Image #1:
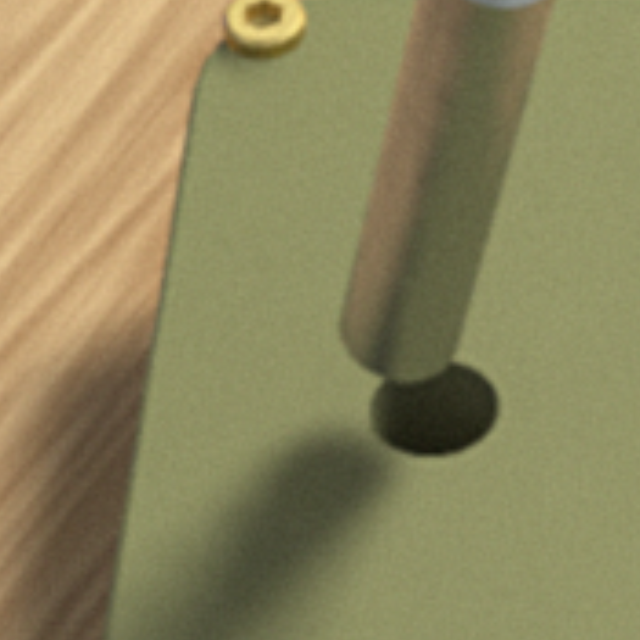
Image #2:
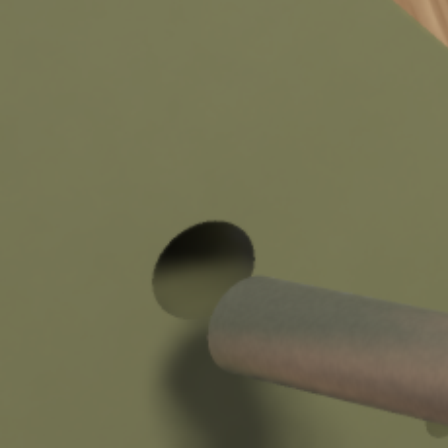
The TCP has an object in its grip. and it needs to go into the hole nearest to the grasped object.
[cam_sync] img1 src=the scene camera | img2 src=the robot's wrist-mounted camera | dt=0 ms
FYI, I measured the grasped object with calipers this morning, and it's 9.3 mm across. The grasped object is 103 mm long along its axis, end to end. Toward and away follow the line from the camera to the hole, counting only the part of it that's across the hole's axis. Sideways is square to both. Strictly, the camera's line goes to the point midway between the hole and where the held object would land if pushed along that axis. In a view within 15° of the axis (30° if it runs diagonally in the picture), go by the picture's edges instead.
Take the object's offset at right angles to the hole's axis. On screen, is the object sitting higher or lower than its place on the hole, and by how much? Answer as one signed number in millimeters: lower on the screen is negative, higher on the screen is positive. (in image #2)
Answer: -2.0 mm
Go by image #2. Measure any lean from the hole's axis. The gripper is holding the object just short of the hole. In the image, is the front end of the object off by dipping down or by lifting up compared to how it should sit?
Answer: down
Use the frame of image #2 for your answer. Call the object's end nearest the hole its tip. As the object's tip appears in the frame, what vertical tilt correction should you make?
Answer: Tip tilted up
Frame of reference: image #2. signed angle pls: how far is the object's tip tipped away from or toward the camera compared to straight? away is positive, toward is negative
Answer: -6°
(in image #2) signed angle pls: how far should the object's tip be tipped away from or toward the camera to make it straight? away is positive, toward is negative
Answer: +6°
